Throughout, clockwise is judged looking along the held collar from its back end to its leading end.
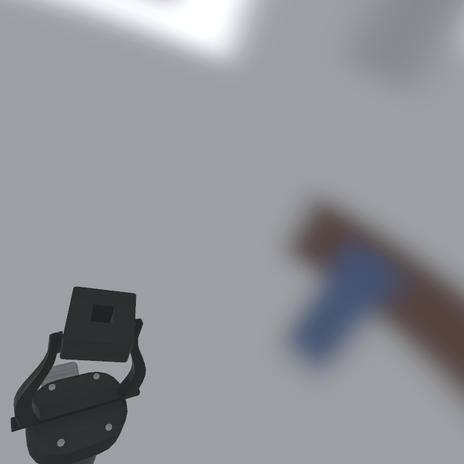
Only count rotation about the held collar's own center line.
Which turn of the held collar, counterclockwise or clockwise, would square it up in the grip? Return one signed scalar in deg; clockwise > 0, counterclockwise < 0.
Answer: 18
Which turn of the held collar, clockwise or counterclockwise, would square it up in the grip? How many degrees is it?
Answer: 18° clockwise
